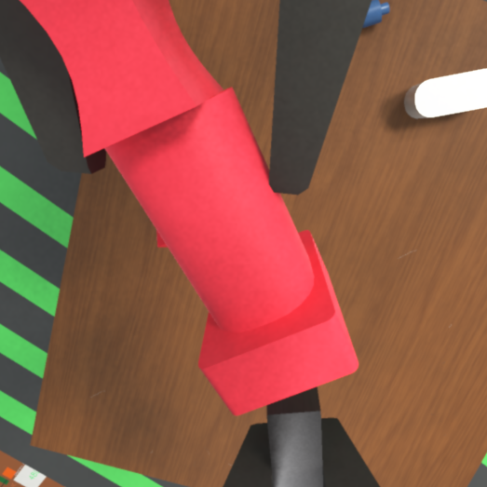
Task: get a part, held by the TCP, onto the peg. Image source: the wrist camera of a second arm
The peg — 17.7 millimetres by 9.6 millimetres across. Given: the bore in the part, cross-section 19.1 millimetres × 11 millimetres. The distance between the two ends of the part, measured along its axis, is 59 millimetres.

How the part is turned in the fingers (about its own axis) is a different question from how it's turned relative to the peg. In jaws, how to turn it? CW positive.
+8°
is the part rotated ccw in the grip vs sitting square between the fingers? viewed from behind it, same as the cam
yes
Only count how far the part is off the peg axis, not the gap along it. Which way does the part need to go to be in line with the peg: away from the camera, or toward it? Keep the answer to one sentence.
It needs to go away from the camera.
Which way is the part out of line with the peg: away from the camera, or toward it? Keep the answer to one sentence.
It is out of line toward the camera.
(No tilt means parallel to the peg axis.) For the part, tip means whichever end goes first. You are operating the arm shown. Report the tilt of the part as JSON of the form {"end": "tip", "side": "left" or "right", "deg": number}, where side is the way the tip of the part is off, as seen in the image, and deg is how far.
{"end": "tip", "side": "right", "deg": 20}
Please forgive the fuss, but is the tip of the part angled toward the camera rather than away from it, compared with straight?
No
